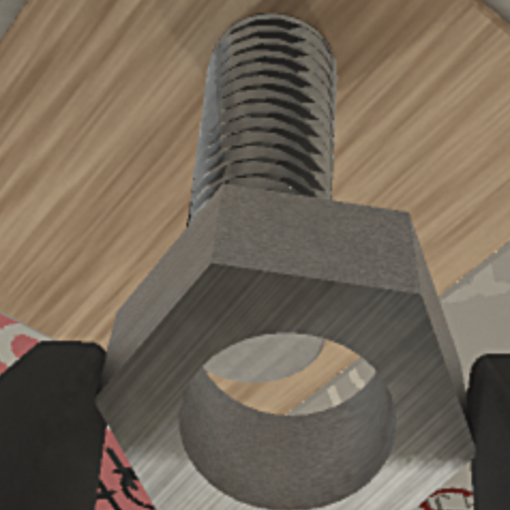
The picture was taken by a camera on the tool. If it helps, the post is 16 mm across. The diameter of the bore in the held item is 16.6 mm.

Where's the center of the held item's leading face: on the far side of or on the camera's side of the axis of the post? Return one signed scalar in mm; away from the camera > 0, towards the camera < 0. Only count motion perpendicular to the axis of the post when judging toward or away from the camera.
-13.0

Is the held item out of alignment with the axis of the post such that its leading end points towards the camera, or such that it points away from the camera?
away

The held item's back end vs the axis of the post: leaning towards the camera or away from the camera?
towards

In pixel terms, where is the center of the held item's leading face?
[290, 335]

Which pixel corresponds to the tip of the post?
[249, 334]

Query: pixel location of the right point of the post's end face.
[321, 340]

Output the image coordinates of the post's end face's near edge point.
[252, 281]

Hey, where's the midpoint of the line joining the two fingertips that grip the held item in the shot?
[288, 378]

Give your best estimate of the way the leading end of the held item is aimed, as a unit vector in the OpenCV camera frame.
[0.03, -0.61, 0.79]

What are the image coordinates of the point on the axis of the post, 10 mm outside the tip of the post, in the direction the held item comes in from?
[243, 411]

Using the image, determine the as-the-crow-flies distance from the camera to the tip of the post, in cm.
11.9 cm

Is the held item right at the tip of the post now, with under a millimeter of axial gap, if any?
no

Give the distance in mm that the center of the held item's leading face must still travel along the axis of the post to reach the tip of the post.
12.1 mm

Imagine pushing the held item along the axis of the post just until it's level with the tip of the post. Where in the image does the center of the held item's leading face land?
[296, 239]

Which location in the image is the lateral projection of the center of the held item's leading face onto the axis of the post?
[241, 427]
